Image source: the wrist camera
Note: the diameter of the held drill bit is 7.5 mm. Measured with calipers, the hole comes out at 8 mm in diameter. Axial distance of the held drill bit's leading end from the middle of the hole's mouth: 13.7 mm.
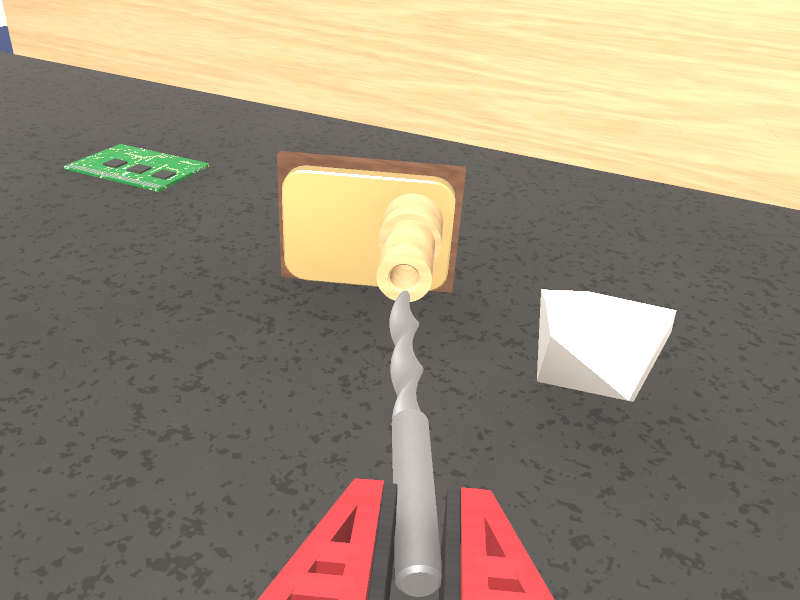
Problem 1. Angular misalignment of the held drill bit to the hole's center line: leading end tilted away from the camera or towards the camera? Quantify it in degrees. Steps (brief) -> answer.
Leading end at (403, 302)
50 mm back along its center line: (410, 430)
If it were straight, that would be at (383, 430)
The difference has a component of 2.8 px towards the camera
At about 3.76 px/mm, that's 2.8 / 3.76 = 0.7 mm
Its rear end leans asin(0.7 / 50) = 1° that way, so its leading end points away from the camera
Final answer: away, 1°
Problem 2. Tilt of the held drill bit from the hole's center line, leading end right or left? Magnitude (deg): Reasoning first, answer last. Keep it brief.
Leading end at (403, 302)
50 mm back along its center line: (410, 430)
If it were straight, that would be at (383, 430)
The difference has a component of 26.5 px right
At about 4.97 px/mm, that's 26.5 / 4.97 = 5.3 mm
Its rear end leans asin(5.3 / 50) = 6° that way, so its leading end points left
Final answer: left, 6°
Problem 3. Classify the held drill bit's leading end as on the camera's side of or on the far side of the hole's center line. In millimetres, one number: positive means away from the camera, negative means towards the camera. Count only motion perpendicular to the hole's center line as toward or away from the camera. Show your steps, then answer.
Leading end at (403, 302), hole at (404, 278)
Gap along the axis ≈ 13.7 mm
Pushed straight in, it lands at (406, 277)
Its miss has a component of 1.8 px towards the camera
Scale that way ≈ 3.1 px/mm
Offset = 1.8 / 3.1 = 0.6 mm
Final answer: -0.6
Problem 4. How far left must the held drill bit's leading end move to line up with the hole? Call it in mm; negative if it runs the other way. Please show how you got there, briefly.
Leading end at (403, 302), hole at (404, 278)
Gap along the axis ≈ 13.7 mm
Pushed straight in, it lands at (406, 277)
Its miss has a component of 2.6 px right
Scale that way ≈ 3.56 px/mm
Offset = 2.6 / 3.56 = 0.7 mm
Final answer: 0.7
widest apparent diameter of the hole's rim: 28 px
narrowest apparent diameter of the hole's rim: 25 px
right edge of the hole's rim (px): (418, 280)
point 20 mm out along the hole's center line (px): (398, 316)
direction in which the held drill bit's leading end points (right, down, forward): [-0.03, -0.51, 0.86]
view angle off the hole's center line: 29°
